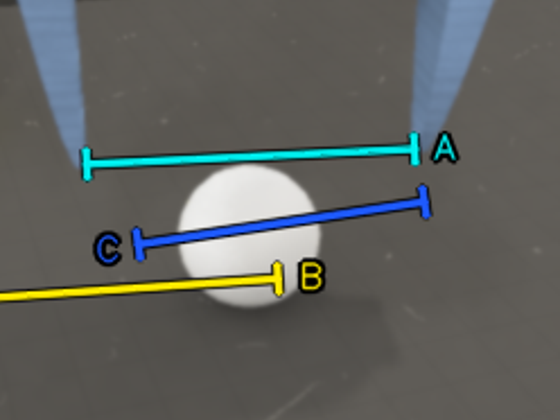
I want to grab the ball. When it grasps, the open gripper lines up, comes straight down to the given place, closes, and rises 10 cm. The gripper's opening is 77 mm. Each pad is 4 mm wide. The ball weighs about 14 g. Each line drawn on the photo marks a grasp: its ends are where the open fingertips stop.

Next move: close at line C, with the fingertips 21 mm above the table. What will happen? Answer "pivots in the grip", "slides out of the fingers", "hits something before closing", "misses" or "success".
success
